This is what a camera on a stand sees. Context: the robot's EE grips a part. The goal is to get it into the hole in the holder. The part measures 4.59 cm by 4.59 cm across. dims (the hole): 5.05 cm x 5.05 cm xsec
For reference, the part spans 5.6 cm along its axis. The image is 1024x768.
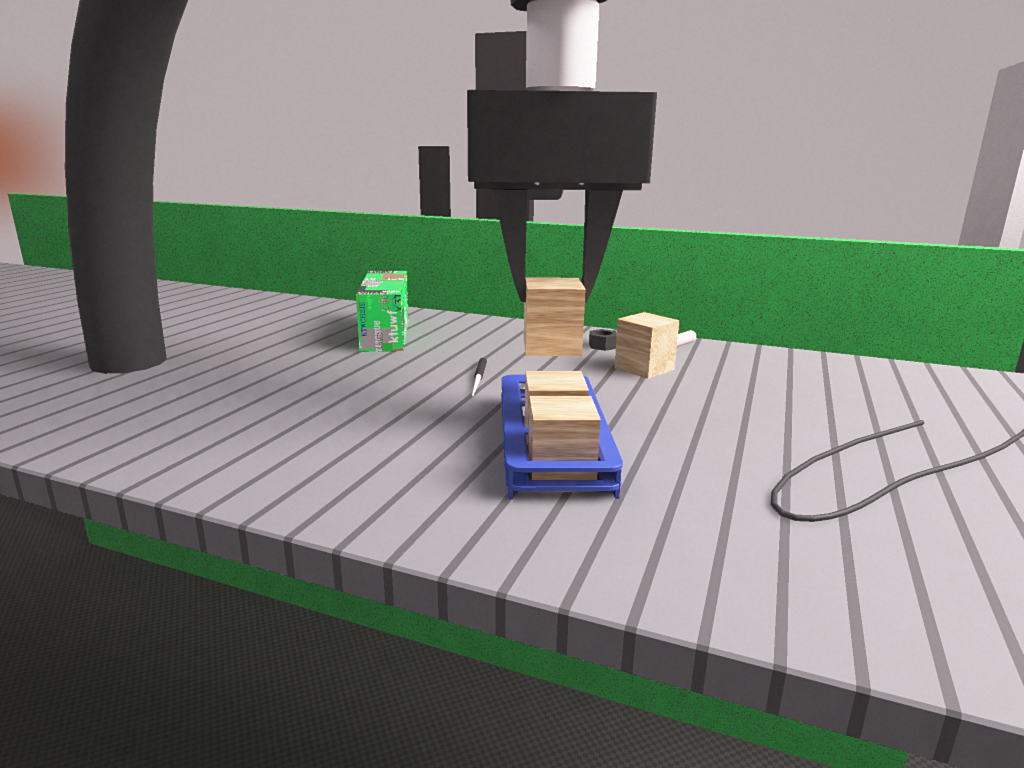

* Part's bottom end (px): x=551, y=348
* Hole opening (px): x=548, y=389
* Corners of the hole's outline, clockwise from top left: x=519, y=379, x=573, y=379, x=580, y=399, x=521, y=399
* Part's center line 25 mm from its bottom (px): x=552, y=319
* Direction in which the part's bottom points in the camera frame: [-0.01, 0.94, 0.34]
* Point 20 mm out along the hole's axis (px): x=549, y=367
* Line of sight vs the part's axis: 73.3°
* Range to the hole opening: 60.5 cm
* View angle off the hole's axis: 69.8°
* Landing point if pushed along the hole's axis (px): x=550, y=394

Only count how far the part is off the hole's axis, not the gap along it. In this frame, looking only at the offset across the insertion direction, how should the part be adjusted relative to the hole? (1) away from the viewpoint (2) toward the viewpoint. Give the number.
1

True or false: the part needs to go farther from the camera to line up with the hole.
True

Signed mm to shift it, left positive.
1.5 mm

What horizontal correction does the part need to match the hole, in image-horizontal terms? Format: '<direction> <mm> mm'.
left 1.5 mm

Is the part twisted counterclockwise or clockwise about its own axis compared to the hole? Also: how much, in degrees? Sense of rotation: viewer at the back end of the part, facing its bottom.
0.3° clockwise

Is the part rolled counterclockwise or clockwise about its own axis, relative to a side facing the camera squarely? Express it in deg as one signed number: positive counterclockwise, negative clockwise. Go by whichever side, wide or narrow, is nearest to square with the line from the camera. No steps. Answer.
5.2
